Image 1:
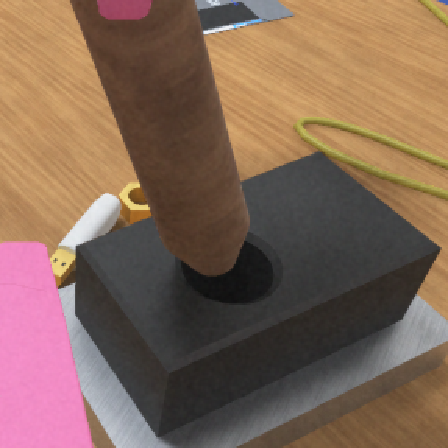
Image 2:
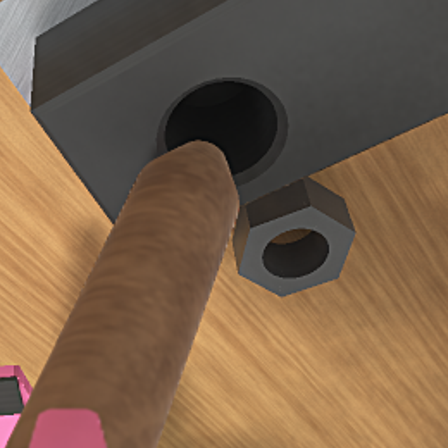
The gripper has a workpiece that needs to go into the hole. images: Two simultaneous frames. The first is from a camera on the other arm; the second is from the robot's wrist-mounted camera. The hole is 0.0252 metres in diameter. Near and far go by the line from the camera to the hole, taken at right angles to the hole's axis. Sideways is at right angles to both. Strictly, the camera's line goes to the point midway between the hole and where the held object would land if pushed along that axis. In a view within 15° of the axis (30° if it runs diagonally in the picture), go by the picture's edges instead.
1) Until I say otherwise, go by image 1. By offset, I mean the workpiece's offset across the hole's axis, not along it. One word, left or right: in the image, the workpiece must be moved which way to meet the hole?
right
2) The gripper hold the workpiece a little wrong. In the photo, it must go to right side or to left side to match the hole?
Right side
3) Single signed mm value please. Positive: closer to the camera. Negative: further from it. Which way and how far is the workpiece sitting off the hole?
4.4
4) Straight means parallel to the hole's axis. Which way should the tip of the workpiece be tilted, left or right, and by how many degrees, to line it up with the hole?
Left, 18.1 degrees
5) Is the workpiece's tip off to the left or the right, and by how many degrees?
The right, 18.1°
